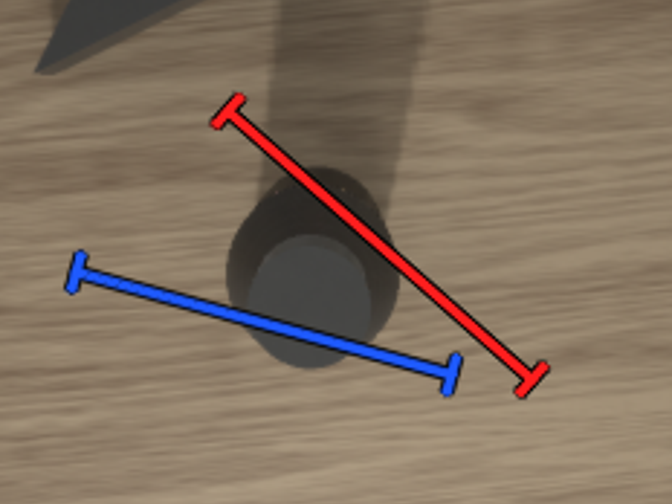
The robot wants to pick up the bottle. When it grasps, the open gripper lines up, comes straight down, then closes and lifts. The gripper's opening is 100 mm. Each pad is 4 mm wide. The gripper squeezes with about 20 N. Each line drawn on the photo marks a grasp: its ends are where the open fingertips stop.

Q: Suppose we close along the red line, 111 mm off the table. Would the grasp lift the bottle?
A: No.
